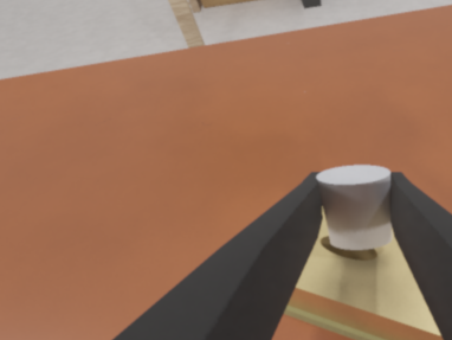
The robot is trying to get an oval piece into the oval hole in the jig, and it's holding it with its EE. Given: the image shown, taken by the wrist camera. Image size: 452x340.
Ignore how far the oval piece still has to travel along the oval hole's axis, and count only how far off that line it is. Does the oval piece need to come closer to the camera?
No.
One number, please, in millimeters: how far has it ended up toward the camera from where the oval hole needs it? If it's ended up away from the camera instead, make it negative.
+2.0 mm
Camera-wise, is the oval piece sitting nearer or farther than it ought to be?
nearer
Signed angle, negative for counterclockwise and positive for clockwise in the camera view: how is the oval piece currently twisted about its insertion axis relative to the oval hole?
-20°
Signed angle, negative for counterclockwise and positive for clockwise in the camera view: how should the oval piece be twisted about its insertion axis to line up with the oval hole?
20°
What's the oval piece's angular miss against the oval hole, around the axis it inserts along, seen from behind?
20 degrees counterclockwise
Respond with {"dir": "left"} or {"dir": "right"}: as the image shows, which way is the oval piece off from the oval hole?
{"dir": "right"}
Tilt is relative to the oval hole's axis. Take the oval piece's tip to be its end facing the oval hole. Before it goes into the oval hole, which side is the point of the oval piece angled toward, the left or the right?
It's angled toward the right.
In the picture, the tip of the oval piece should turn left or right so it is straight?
left
